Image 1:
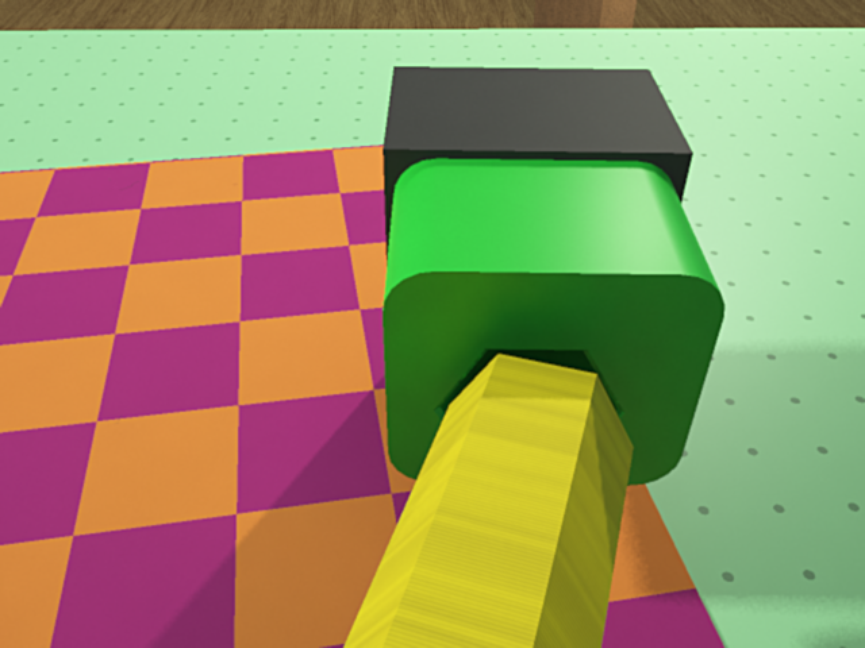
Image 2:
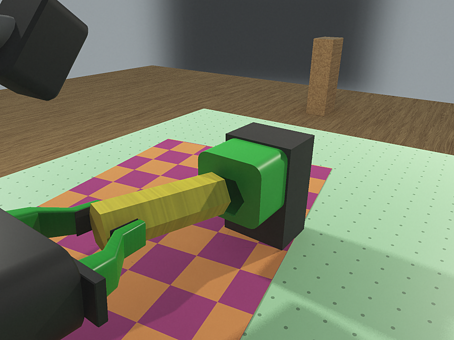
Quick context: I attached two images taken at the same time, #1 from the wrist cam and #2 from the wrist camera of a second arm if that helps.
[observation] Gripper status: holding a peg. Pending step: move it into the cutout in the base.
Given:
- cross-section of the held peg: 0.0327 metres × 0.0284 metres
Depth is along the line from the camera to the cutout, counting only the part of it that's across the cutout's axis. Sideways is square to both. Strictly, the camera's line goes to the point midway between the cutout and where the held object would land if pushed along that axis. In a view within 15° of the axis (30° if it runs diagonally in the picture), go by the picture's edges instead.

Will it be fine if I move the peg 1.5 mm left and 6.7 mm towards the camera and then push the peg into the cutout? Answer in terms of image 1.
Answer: No. That move goes the wrong way. Swing the peg's rear end 16.4° right and 4.6° away from the camera, pivoting on its tip. Shift the peg 1.5 mm left and 6.7 mm away from the camera. Then push it straight in.

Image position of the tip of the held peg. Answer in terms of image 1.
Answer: [538, 425]

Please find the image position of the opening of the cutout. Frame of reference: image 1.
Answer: [529, 411]

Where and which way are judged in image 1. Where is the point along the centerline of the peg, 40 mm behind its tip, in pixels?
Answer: [480, 621]

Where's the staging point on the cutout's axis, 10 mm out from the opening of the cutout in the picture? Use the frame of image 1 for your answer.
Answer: [533, 451]

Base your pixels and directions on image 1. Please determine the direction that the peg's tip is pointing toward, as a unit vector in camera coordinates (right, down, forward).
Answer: [0.30, -0.58, 0.76]

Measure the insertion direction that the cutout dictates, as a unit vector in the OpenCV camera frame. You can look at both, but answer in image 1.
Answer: [0.01, -0.63, 0.78]

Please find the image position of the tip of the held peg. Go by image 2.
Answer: [217, 192]

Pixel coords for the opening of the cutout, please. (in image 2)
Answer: [225, 195]

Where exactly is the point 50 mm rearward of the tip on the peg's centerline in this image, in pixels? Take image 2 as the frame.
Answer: [157, 211]

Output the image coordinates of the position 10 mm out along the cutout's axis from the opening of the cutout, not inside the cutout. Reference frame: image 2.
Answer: [217, 200]

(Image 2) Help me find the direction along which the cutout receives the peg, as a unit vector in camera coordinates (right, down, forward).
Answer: [0.58, -0.32, 0.74]

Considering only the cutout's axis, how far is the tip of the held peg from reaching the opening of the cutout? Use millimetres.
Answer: 10.2 mm

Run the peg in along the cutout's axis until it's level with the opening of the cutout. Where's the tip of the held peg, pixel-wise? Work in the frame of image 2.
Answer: [225, 188]

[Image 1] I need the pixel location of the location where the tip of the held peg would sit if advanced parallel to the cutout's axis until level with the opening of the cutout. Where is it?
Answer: [533, 385]

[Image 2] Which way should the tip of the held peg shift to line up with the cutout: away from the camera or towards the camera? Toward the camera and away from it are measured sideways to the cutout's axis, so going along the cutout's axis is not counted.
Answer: Away
